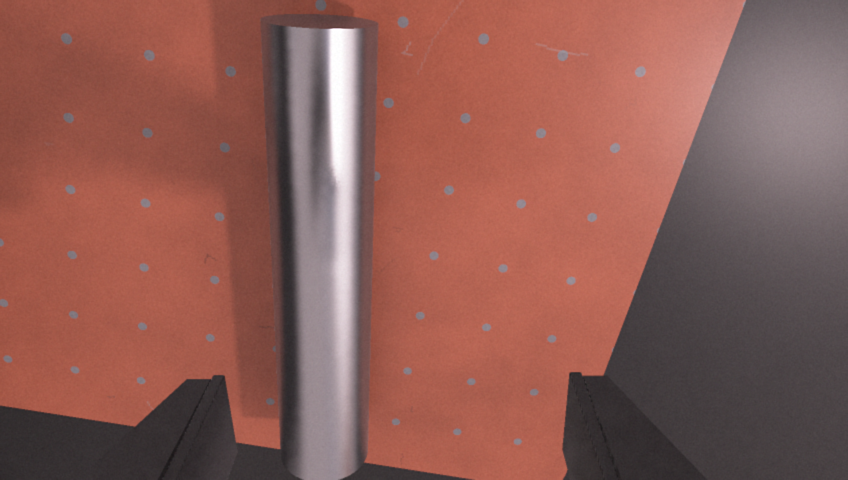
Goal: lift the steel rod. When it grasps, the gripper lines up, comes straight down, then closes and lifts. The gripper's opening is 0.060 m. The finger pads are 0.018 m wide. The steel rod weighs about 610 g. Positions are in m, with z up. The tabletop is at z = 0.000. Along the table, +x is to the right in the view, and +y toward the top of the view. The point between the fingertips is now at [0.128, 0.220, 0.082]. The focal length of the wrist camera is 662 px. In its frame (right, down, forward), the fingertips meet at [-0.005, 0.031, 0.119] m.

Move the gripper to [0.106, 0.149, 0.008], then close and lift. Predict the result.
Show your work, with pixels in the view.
Open fingertips: [252, 438] and [435, 437]
Their height above the table: 0.008 m
Way in: clear.
The fingers overlap it by 0.020 m from their tips.
Width at the pads: 0.027 m
Once gripped, the pads press on it head-on.
Weight: about 610 g
Center of mass: [322, 267], 0.063 m horizontally from the middle of where it's gripped
That's more twist than the pads can resist.
Answer: It swings in the fingers, since they grip too far from its center of mass.
